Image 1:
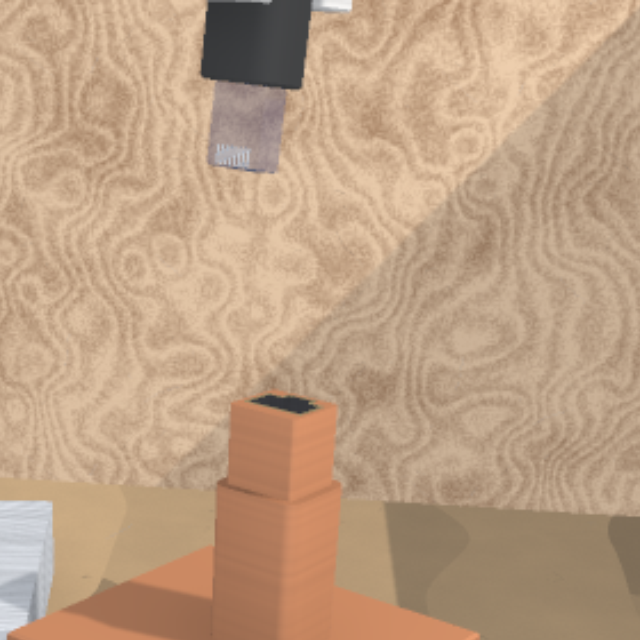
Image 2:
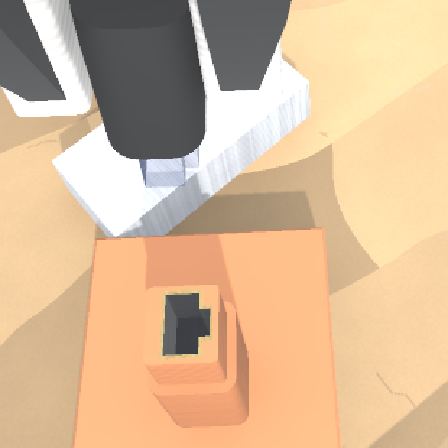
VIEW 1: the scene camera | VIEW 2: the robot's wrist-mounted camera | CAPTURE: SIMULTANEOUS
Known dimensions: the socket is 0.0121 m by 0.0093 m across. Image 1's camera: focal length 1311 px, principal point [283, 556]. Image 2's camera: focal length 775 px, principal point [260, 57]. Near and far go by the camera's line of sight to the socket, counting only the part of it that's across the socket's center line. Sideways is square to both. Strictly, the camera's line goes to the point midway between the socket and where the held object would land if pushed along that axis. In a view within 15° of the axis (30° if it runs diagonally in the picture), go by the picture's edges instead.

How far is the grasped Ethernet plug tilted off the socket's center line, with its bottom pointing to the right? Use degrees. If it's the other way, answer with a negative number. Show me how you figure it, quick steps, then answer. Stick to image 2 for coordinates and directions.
Bottom at [166, 156]
30 mm back along its center line: [147, 54]
If it were straight, that would be at [130, 51]
The difference has a component of 14.6 px to the right
At about 7.3 px/mm, that's 14.6 / 7.3 = 2.0 mm
Its tail end leans asin(2.0 / 30) = 4° that way, so its bottom points to the left
=> -4

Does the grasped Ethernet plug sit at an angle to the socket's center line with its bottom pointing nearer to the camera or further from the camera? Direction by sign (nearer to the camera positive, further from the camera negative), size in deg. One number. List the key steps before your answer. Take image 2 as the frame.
If it were straight, the grasped Ethernet plug would be seen about 31° from end-on
It's seen about 28° from end-on
Its tail end leans 31 - 28 = 3° nearer to the camera, so its bottom points further from the camera
=> -3

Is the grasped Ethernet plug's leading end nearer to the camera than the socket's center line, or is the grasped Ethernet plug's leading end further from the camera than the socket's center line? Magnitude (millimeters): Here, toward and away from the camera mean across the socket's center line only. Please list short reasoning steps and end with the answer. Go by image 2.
Image 2: bottom at [166, 156], socket at [181, 323]
Image 1: bottom at [241, 169], socket at [284, 404]
Let g be the gap along the axis, d the offset away from image 2's camera, and s the offset to the right in image 2
s ≈ 8.9 mm
In image 2 it looks 25.2 mm out along the axis: 0.34 g + 0.94 d - 0.07 s = 25.2
In image 1 it looks 43.1 mm out along the axis: 0.96 g + 0.05 d + 0.26 s = 43.1
Solving: g = 41.8 mm, d = 12.3 mm
=> 12.3 mm further

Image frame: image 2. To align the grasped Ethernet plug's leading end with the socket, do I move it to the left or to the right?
Left
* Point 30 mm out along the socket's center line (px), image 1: [293, 245]
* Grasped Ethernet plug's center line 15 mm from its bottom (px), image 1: [250, 84]
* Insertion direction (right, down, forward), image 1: [-0.06, 0.92, 0.38]
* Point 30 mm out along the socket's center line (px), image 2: [154, 268]
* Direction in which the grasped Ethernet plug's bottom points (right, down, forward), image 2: [-0.01, 0.57, 0.82]
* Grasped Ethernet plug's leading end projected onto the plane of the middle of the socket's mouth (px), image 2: [199, 251]
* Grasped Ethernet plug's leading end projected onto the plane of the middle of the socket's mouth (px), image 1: [232, 385]

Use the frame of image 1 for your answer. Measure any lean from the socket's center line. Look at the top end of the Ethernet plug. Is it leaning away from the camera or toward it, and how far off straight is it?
Away from the camera, 3 degrees

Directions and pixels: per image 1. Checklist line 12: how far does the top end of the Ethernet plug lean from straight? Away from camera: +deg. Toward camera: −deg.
3°
